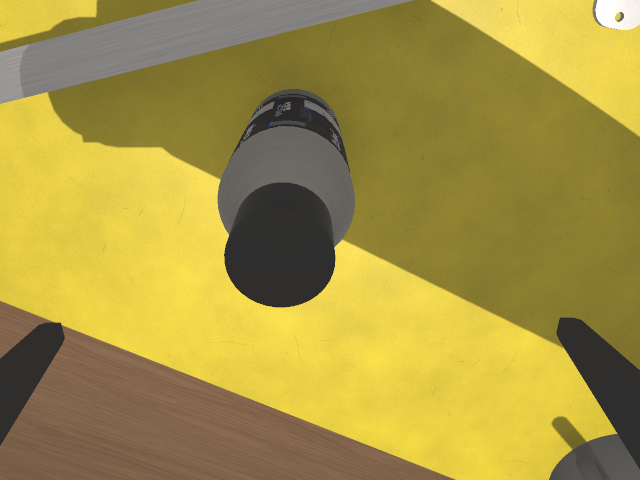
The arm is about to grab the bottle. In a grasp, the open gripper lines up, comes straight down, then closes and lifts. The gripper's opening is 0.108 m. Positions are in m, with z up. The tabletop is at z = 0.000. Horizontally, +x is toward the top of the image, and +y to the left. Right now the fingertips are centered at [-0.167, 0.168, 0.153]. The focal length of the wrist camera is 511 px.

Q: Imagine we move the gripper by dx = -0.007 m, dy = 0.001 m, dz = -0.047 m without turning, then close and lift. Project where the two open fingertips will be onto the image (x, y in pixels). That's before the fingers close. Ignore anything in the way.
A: [131, 260] and [483, 258]

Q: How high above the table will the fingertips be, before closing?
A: 0.107 m

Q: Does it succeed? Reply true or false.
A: false

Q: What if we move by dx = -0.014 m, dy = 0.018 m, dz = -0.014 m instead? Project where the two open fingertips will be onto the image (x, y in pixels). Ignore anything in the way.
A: [27, 345] and [452, 341]

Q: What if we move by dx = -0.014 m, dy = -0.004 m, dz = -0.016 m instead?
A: [117, 338] and [535, 334]

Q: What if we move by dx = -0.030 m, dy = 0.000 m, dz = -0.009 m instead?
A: [105, 404] and [521, 399]

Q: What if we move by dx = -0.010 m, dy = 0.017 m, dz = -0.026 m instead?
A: [50, 305] and [447, 301]

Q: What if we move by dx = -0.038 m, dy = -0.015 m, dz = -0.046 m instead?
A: [193, 343] and [517, 339]
